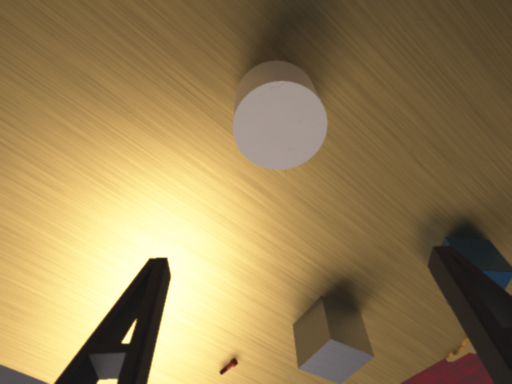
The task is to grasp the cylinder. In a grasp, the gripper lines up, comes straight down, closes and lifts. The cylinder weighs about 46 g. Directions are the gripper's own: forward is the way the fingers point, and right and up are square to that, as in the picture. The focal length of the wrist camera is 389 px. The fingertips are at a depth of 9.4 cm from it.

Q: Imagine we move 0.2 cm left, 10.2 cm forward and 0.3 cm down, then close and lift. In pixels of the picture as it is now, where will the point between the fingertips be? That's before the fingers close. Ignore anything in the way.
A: (269, 118)

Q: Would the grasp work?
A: Yes

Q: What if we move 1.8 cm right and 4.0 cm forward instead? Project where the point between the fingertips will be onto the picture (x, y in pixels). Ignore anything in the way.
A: (339, 176)

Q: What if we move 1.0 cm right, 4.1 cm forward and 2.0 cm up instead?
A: (317, 120)

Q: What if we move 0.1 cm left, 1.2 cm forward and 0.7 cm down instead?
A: (291, 250)

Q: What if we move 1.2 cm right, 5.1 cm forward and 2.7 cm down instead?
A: (312, 222)

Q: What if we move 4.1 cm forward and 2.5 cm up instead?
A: (286, 105)

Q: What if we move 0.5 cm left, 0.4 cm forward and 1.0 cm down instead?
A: (276, 278)
